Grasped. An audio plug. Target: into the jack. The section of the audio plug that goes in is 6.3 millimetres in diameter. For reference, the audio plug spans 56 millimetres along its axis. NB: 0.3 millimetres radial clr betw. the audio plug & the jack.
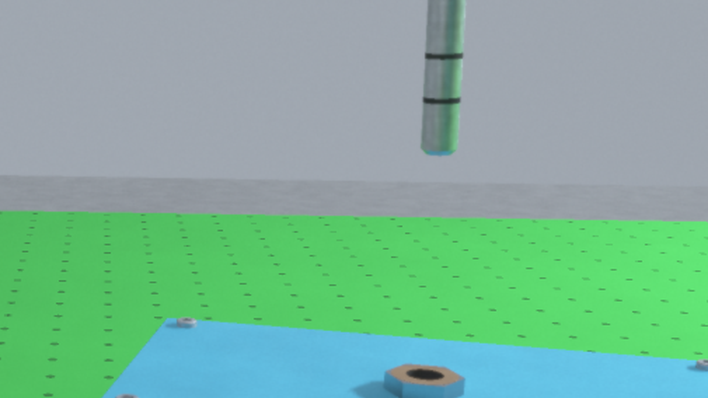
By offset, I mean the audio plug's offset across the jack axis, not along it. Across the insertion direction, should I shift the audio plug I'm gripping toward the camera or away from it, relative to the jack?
I should shift it toward the camera.

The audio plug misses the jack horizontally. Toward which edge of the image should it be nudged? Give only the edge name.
right

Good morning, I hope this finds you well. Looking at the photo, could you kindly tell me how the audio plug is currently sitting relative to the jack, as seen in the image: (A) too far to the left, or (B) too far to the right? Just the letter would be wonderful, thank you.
A

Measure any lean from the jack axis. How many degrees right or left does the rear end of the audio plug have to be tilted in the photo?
2° right.

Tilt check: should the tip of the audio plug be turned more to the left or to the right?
left
